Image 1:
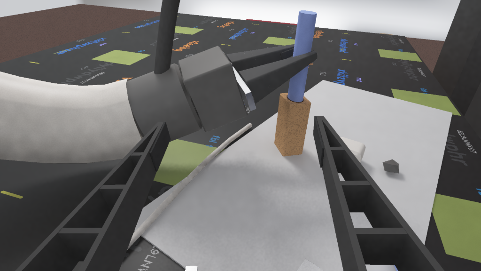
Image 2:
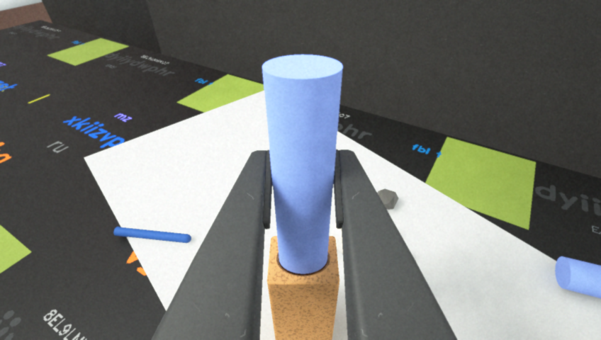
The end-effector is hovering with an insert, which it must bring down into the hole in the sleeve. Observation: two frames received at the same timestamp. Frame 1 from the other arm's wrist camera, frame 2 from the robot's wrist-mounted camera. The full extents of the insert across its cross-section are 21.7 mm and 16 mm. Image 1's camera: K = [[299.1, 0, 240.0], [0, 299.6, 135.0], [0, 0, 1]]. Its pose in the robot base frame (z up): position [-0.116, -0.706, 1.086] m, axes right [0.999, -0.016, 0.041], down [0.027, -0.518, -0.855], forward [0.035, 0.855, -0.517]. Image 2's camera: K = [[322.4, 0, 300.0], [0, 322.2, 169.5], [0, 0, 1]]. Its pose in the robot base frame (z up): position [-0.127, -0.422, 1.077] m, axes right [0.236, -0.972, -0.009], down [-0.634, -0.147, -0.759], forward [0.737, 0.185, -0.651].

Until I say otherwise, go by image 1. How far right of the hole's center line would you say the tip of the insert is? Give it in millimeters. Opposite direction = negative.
0
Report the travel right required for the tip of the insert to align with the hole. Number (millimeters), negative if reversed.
0
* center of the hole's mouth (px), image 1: [295, 98]
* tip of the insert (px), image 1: [295, 97]
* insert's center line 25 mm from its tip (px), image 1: [298, 76]
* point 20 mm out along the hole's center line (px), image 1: [297, 80]
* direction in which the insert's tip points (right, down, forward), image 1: [-0.04, 0.85, 0.52]
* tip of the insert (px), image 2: [303, 257]
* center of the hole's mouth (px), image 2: [303, 257]
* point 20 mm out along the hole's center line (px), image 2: [303, 229]
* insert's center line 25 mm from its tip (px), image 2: [303, 221]
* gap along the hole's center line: 0 mm
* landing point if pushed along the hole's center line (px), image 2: [303, 257]
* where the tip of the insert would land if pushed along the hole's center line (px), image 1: [295, 98]
